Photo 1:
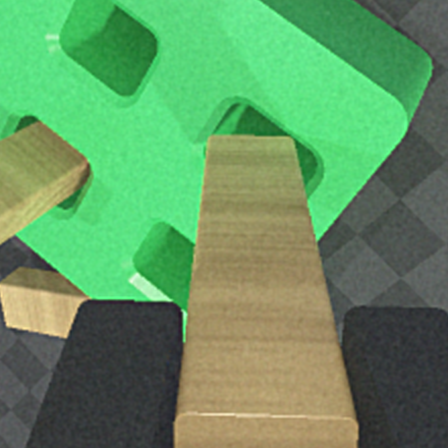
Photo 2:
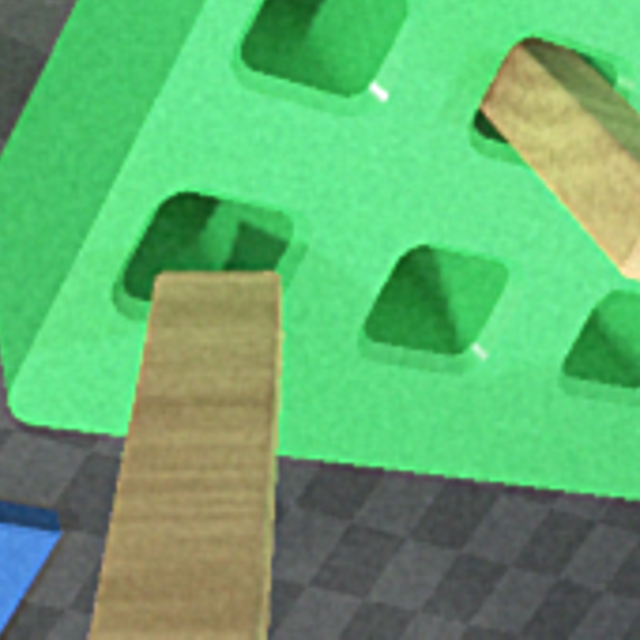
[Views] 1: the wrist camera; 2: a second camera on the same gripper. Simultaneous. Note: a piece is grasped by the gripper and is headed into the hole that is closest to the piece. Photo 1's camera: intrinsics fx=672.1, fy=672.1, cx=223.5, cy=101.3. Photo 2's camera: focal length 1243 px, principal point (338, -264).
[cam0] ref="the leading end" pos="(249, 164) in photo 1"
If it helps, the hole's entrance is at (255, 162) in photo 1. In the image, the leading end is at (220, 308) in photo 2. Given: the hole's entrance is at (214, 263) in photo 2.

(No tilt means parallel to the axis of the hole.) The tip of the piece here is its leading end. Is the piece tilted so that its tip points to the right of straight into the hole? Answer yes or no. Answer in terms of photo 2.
yes
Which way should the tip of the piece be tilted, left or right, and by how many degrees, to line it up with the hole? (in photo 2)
Left, 21 degrees
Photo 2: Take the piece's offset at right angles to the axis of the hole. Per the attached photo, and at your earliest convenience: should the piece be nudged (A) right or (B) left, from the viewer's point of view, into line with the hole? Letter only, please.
A
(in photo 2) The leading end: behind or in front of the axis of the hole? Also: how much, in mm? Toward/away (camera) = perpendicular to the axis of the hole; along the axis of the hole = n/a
behind, 1.5 mm
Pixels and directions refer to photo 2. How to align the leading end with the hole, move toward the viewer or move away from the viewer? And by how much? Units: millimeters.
toward, 1.5 mm
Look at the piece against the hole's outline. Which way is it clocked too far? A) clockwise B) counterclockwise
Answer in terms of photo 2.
B
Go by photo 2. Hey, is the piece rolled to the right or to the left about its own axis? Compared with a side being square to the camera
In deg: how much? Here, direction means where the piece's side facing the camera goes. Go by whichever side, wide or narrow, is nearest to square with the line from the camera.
left, 8°
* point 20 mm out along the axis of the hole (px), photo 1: (209, 211)
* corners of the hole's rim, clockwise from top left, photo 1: (233, 97), (322, 164), (276, 224), (193, 159)
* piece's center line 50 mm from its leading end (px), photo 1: (259, 368)
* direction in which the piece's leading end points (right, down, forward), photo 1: [0.02, -0.30, 0.95]
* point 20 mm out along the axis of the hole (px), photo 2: (267, 388)
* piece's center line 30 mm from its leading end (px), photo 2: (191, 553)
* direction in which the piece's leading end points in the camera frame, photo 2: [0.00, -0.32, 0.95]
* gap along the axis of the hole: 5.3 mm
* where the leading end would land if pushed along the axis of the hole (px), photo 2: (207, 278)
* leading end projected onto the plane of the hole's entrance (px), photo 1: (260, 153)
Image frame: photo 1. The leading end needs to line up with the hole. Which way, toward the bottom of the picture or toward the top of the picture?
down
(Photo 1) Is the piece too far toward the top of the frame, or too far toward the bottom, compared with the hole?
Too far toward the top
